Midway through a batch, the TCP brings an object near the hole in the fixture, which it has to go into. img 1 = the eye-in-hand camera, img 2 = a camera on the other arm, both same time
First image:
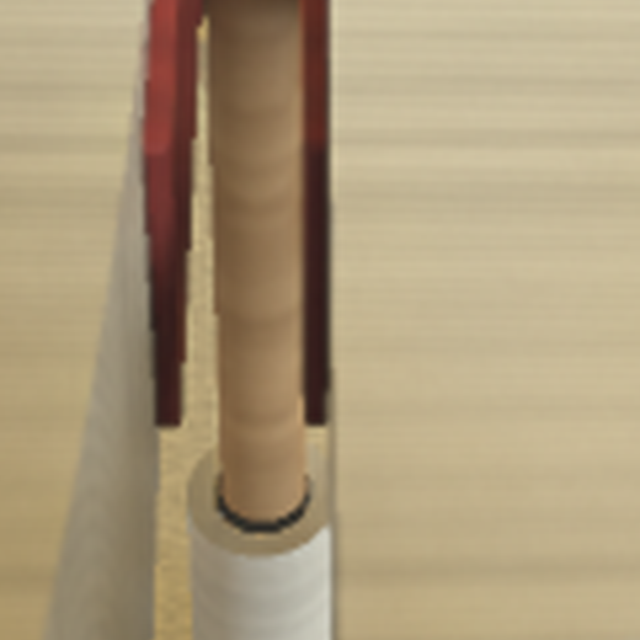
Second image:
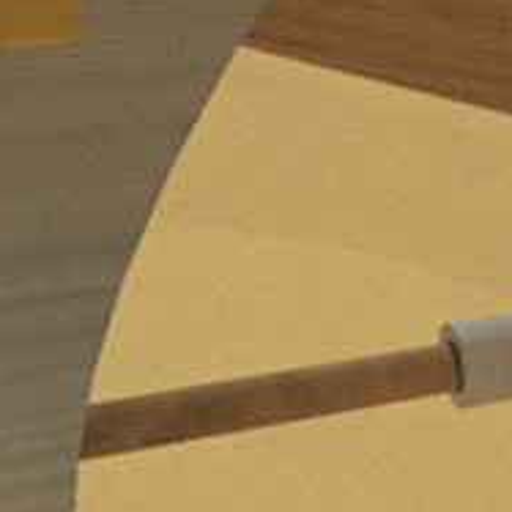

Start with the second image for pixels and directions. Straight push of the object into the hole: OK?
Yes. It's lined up and straight, so slide it straight in.
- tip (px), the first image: (264, 484)
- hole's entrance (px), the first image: (262, 492)
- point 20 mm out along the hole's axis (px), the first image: (256, 203)
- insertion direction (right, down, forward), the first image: [-0.03, 0.82, 0.57]
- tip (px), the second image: (447, 367)
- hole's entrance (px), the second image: (453, 366)
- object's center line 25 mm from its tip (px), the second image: (136, 423)
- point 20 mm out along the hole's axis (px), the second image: (209, 409)
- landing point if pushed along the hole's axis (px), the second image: (452, 367)
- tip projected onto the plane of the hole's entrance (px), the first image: (264, 489)
